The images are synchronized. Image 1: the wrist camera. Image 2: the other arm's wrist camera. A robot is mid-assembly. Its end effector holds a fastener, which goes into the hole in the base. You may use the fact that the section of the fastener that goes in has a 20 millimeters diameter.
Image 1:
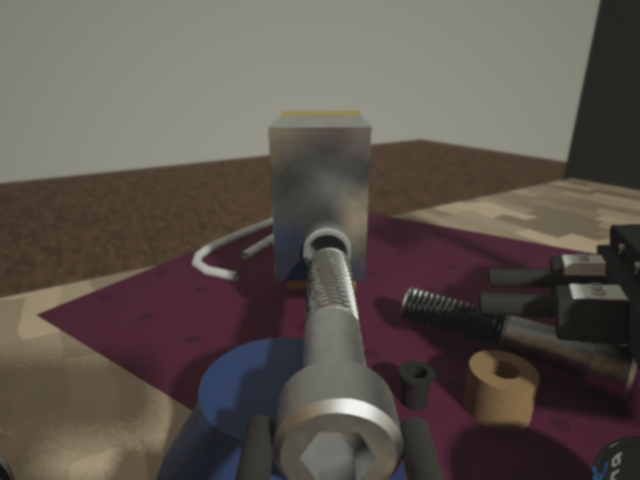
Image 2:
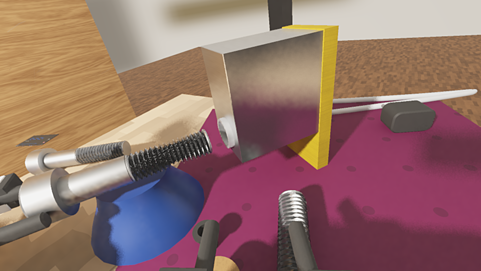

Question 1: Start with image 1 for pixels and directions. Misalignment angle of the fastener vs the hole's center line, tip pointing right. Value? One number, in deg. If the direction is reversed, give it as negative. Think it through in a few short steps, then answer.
Tip at (329, 266)
50 mm back along its center line: (331, 322)
If it were straight, that would be at (331, 323)
The difference has a component of 0.9 px right
At about 2.76 px/mm, that's 0.9 / 2.76 = 0.3 mm
Its tail end leans asin(0.3 / 50) = 0° that way
So: 0
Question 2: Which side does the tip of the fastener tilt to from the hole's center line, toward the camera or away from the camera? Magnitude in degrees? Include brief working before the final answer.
Tip at (329, 266)
50 mm back along its center line: (331, 322)
If it were straight, that would be at (331, 323)
The difference has a component of 0.8 px toward the camera
At about 2.38 px/mm, that's 0.8 / 2.38 = 0.3 mm
Its tail end leans asin(0.3 / 50) = 0° that way
So: 0°
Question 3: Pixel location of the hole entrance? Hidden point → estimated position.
(327, 253)
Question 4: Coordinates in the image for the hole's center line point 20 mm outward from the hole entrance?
(327, 270)
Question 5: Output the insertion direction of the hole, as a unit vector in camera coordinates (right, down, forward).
[0.02, -0.36, 0.93]
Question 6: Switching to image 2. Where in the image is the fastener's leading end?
(207, 140)
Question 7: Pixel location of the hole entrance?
(223, 133)
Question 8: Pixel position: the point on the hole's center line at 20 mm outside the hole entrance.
(198, 142)
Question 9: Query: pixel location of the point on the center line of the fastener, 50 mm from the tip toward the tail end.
(139, 165)
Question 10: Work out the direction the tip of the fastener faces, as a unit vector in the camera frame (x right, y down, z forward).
[0.90, -0.32, 0.30]
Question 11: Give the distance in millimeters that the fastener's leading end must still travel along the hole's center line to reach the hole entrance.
13.1 mm
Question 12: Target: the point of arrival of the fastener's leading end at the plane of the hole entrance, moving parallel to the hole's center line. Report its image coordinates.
(223, 135)
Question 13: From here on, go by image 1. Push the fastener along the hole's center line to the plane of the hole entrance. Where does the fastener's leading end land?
(329, 255)
